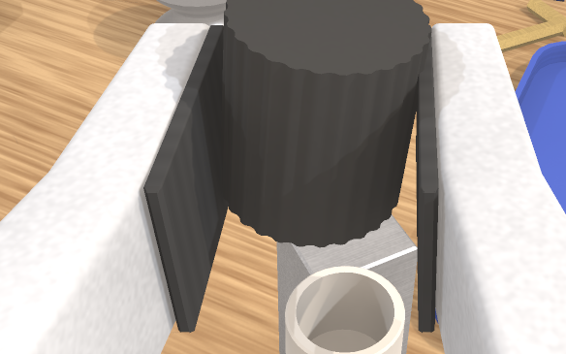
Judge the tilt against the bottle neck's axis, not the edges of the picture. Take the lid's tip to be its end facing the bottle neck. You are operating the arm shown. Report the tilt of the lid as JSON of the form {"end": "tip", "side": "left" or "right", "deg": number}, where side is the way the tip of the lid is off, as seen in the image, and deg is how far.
{"end": "tip", "side": "left", "deg": 4}

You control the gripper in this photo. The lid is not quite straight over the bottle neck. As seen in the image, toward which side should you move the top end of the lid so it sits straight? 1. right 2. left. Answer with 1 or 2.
2

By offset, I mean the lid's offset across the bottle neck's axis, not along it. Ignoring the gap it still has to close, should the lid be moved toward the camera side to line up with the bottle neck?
Yes

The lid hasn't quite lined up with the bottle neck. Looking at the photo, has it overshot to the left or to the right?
It has overshot to the left.
